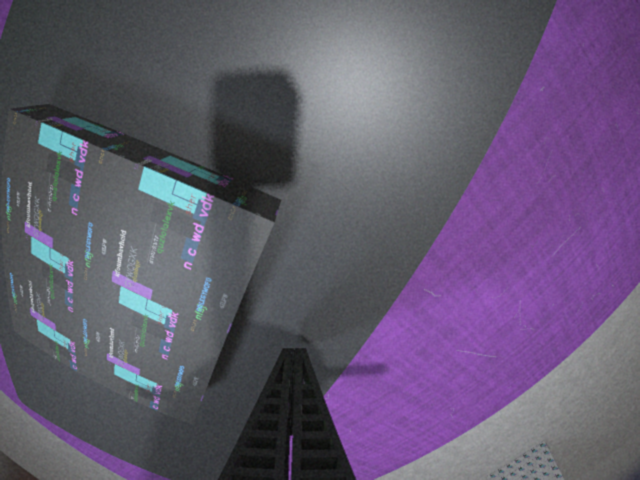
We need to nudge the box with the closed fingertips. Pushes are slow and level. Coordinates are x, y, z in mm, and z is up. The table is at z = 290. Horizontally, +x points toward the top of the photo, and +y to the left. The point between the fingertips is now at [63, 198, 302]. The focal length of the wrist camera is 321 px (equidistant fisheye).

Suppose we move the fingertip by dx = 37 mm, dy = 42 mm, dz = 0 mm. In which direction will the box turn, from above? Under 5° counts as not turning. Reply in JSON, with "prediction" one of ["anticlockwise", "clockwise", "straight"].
{"prediction": "anticlockwise"}

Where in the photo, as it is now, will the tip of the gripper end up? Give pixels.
[196, 294]

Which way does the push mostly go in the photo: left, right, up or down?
left

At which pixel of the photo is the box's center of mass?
[106, 281]

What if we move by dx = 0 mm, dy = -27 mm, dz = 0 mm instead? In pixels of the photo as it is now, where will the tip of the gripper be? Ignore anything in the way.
[350, 356]

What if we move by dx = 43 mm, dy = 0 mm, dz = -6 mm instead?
[291, 274]

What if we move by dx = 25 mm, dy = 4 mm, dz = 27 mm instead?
[279, 360]

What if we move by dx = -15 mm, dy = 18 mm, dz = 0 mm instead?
[261, 377]
